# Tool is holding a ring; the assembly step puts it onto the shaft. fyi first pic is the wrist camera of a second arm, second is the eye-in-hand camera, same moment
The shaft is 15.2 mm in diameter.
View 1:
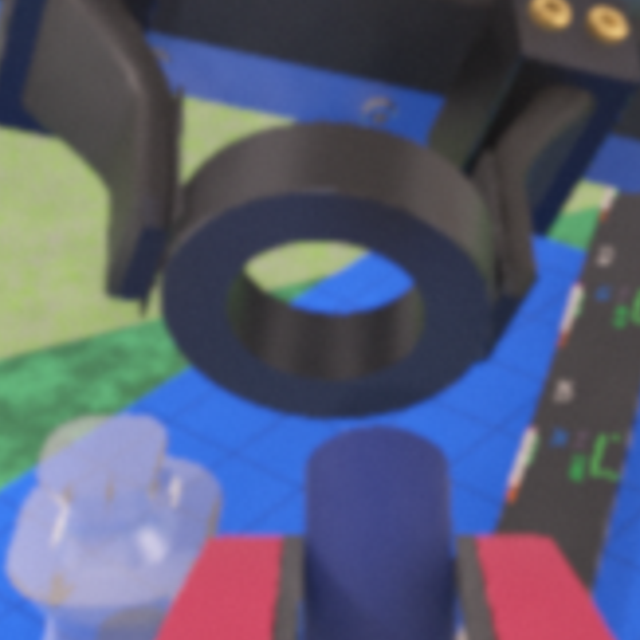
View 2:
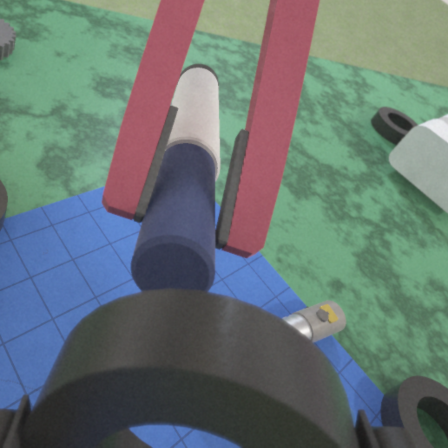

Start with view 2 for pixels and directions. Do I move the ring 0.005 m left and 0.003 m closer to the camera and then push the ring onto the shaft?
Not yet. Tilt the ring's back end 4° right, pivoting on its leading end. Then make that move, and slide it straight on.
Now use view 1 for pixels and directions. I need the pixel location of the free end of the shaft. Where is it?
(377, 463)
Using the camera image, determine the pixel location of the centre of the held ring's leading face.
(325, 314)
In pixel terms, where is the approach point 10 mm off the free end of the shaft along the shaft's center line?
(376, 390)
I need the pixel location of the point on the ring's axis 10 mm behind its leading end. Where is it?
(331, 252)
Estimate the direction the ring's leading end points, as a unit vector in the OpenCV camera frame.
[-0.06, 0.74, -0.67]
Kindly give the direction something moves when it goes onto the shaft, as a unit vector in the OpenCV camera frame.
[0.00, 0.76, -0.65]
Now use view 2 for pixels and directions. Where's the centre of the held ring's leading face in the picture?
(194, 405)
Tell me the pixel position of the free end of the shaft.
(171, 274)
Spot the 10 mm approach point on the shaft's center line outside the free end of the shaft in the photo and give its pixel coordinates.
(166, 316)
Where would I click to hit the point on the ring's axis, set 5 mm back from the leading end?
(190, 442)
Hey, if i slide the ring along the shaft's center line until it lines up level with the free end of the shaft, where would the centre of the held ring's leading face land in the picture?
(199, 290)
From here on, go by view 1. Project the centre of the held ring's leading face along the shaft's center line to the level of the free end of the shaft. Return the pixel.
(323, 471)
